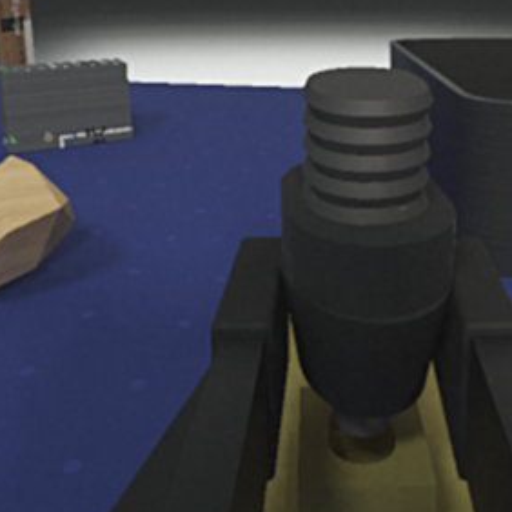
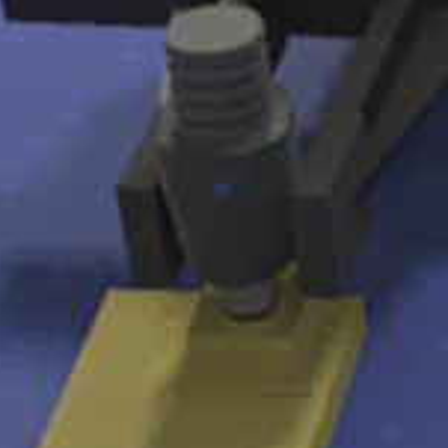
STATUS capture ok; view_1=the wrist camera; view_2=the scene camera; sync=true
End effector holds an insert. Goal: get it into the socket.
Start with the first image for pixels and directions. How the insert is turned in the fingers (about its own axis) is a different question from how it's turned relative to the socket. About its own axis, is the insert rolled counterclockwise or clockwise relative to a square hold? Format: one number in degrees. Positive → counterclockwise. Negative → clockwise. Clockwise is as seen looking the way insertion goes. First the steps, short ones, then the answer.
Across its leading end, its midline runs from (333, 410) to (386, 403)
Square in the fingers, that would run from (332, 407) to (387, 407)
So it's rolled about 12° counterclockwise
So: 12
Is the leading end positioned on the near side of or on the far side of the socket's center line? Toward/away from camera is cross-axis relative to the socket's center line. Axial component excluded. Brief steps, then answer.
The first image: leading end at (359, 407), socket at (361, 430)
The second image: leading end at (249, 295), socket at (253, 297)
Let g be the gap along the axis, d the offset away from the first image's camera, and s the offset to the right in the first image
s ≈ -0.3 mm
In the first image it looks 3.2 mm out along the axis: 0.81 g + 0.59 d = 3.2
In the second image it looks 0.4 mm out along the axis: 0.83 g - 0.52 d + 0.21 s = 0.4
Solving: g = 2.1 mm, d = 2.5 mm
So: Far side
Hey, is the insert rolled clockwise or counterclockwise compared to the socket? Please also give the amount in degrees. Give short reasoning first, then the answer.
Across its leading end, its midline runs from (333, 410) to (386, 403)
Matched to the socket, that would run from (332, 407) to (386, 406)
So it's rolled about 10° counterclockwise
So: 10 degrees counterclockwise
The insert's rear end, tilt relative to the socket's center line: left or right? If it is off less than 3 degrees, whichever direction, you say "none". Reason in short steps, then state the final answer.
Leading end at (359, 407)
50 mm back along its center line: (366, 83)
If it were straight, that would be at (362, 76)
The difference has a component of 4.2 px right
At about 7.63 px/mm, that's 4.2 / 7.63 = 0.6 mm
Its rear end leans asin(0.6 / 50) = 1° that way, so its leading end points left
So: none
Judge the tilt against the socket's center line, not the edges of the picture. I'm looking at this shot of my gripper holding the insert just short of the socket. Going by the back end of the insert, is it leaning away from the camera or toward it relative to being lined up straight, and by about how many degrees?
Toward the camera, 5°
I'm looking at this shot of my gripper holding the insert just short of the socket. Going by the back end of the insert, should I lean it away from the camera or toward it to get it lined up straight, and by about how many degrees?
Away from the camera, 5°
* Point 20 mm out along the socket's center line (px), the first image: (362, 305)
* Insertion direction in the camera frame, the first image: [0.00, 0.97, 0.22]
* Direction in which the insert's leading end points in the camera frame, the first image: [-0.01, 0.95, 0.31]
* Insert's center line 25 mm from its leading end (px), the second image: (231, 165)
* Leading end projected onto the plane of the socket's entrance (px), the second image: (250, 306)
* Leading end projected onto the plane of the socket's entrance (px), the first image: (359, 420)
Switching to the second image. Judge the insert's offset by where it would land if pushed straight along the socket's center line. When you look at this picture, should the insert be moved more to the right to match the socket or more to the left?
right
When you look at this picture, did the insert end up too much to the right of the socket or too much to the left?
left
